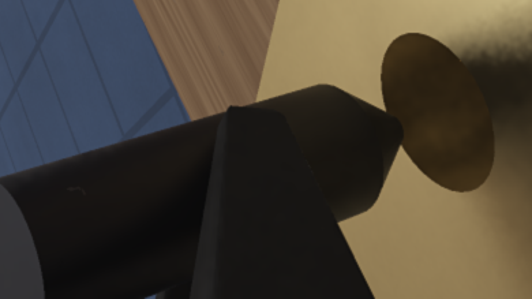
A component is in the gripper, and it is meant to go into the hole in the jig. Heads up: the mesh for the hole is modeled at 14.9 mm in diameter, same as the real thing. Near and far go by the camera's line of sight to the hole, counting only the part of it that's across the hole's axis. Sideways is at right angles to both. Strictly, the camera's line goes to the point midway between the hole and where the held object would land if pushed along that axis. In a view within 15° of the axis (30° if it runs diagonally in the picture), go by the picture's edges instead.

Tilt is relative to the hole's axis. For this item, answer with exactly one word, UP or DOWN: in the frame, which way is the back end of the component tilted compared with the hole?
UP

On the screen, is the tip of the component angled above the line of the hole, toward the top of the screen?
No

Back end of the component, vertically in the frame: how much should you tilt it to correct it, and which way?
2°, down

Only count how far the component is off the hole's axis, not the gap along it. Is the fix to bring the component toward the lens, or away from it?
Toward the lens, 6.9 mm.

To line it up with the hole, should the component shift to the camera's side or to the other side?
the camera's side

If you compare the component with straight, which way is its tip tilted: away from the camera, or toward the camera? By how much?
Away from the camera, 9 degrees

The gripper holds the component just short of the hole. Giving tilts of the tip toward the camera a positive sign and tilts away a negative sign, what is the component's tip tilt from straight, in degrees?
-9°
